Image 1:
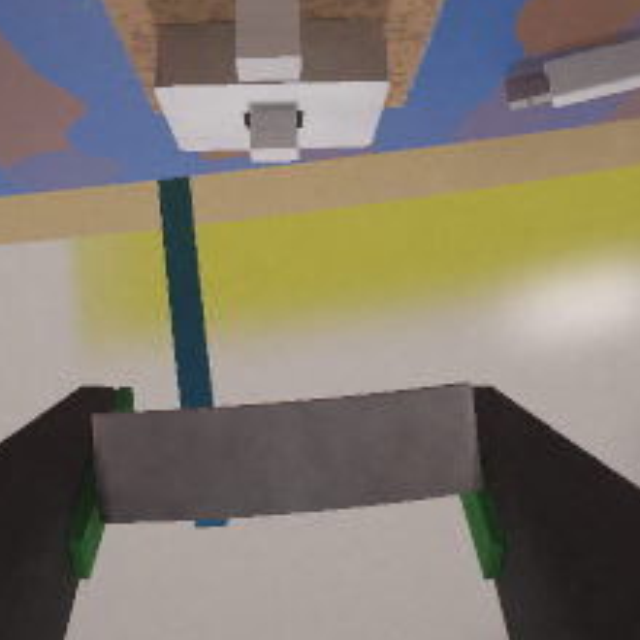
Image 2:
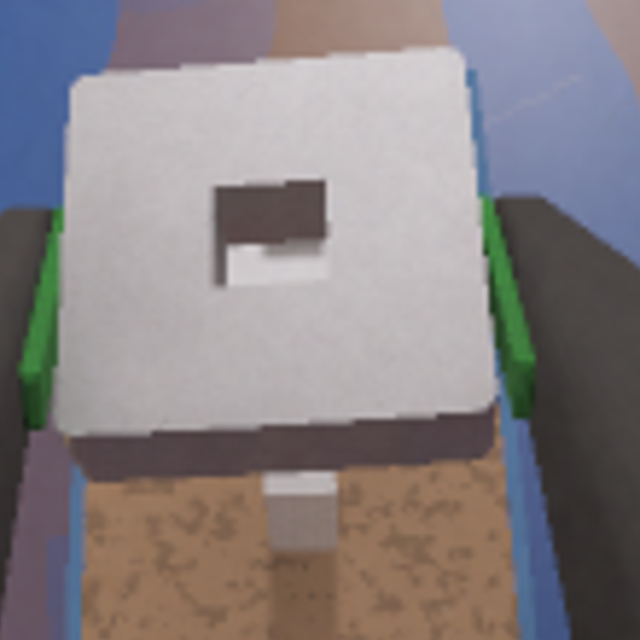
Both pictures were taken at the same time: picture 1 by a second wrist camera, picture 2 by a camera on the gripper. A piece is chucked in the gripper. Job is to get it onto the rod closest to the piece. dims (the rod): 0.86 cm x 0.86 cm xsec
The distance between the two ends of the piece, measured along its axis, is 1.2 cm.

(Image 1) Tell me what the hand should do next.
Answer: Tilt the piece's back end 3 degrees to the left, pivoting on its leading end. Shift the piece 1 mm away from the viewer. Then slide it straight on.
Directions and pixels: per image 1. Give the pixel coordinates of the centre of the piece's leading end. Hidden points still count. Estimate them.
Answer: x=282, y=403
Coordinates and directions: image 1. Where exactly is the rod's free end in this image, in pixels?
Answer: x=268, y=69
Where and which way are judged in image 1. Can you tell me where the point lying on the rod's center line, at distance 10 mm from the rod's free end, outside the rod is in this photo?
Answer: x=270, y=140
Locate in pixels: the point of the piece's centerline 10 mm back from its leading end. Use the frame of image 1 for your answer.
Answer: x=289, y=483
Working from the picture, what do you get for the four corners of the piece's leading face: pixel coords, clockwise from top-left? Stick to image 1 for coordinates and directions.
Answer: x=87, y=413, x=474, y=380, x=418, y=390, x=148, y=413
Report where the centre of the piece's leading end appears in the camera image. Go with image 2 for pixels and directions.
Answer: x=281, y=290
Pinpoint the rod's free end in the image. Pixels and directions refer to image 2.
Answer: x=299, y=462
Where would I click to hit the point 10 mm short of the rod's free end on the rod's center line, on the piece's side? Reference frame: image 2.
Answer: x=297, y=426
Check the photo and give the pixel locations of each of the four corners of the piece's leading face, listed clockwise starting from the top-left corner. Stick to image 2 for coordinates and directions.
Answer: x=92, y=139, x=463, y=111, x=496, y=460, x=77, y=484
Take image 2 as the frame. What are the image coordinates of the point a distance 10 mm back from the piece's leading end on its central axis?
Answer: x=270, y=240
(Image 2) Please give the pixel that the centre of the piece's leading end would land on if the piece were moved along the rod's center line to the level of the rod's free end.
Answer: x=293, y=472
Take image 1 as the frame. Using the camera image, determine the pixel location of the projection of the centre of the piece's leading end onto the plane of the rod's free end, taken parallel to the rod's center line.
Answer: x=274, y=65
